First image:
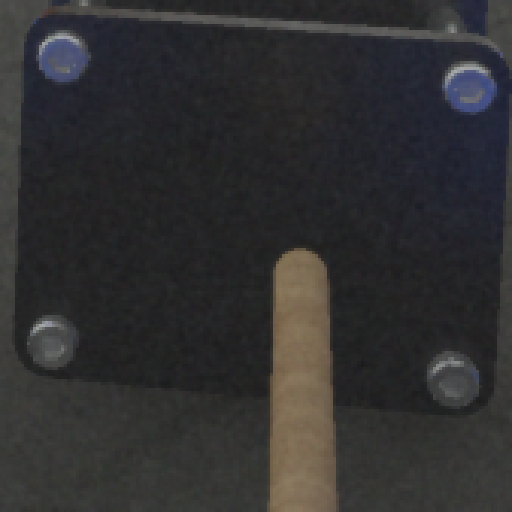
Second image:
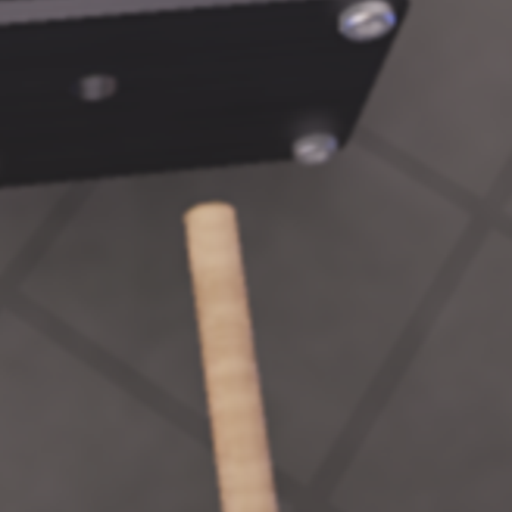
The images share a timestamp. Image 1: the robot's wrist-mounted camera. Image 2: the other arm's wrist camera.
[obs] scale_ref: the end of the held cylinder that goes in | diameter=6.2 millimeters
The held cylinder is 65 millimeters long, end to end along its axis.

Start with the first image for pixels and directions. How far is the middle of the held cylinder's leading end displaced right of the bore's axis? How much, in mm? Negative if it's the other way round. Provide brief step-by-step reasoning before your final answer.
Tip at [300, 272], bore at [200, 164]
Gap along the axis ≈ 17.6 mm
Pushed straight in, it lands at [298, 196]
Its miss has a component of 98.7 px right
Scale that way ≈ 7.66 px/mm
Offset = 98.7 / 7.66 = 12.9 mm
Answer: 12.9

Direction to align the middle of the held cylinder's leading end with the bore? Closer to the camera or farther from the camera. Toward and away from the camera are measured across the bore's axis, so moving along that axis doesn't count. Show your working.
The first image: tip at [300, 272], bore at [200, 164]
The second image: tip at [208, 210], bore at [94, 87]
Let g be the gap along the axis, d the offset away from the first image's camera, and s the offset to the right in the first image
s ≈ 12.9 mm
In the first image it looks 9.6 mm out along the axis: 0.44 g + 0.89 d - 0.07 s = 9.6
In the second image it looks 17.5 mm out along the axis: 0.89 g + 0.45 d + 0.03 s = 17.5
Solving: g = 17.7 mm, d = 3.1 mm
Answer: Closer

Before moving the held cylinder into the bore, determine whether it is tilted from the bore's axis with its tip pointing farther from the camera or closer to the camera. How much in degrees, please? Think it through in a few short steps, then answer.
Tip at [300, 272]
30 mm back along its center line: [302, 482]
If it were straight, that would be at [307, 456]
The difference has a component of 27.4 px farther from the camera
At about 10.49 px/mm, that's 27.4 / 10.49 = 2.6 mm
Its tail end leans asin(2.6 / 30) = 5° that way, so its tip points closer to the camera
Answer: 5 degrees closer

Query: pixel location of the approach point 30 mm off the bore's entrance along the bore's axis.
[183, 298]

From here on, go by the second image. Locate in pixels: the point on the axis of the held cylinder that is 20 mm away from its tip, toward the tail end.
[230, 364]

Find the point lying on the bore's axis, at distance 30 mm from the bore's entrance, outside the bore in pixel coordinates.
[122, 304]

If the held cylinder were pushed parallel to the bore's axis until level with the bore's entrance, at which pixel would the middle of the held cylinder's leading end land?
[189, 89]

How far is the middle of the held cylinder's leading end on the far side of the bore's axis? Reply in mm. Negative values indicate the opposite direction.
4.6
